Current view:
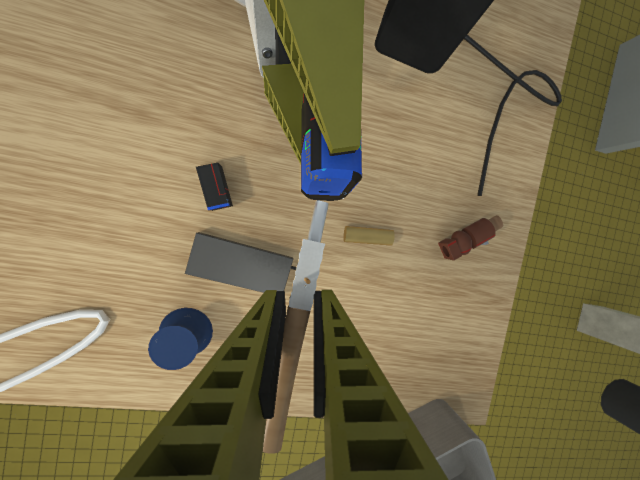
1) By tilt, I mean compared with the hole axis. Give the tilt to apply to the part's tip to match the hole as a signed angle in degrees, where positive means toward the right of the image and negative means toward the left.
-12.0°
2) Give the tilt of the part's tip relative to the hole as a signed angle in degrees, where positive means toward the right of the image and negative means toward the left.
+12.0°
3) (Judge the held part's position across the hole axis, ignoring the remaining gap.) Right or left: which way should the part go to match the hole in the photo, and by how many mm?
Right, 0.8 mm
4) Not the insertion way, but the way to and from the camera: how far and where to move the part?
22.2 mm farther from the camera
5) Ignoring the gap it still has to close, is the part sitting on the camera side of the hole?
Yes
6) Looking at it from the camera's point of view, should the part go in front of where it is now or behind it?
behind
